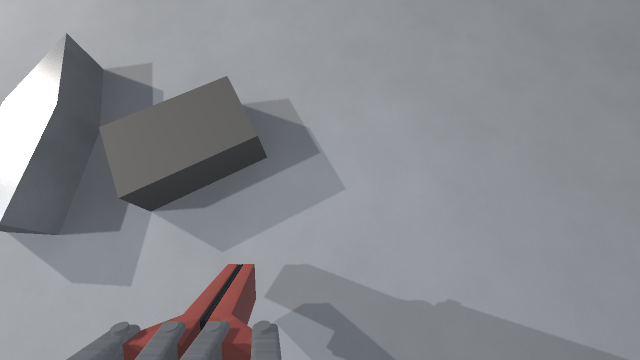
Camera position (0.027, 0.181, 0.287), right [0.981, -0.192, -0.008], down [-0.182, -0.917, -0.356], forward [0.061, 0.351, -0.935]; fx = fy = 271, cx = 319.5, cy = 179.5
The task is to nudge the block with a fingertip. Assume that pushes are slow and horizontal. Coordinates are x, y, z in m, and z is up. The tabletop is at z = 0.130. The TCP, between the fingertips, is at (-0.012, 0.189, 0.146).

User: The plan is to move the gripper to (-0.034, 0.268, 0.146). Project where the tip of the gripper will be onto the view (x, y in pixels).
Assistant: (191, 148)

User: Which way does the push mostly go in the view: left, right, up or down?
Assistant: up

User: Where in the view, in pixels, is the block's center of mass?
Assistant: (189, 143)

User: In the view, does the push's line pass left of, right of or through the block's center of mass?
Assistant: Through it

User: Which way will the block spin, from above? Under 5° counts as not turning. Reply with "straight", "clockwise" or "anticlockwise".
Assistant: straight
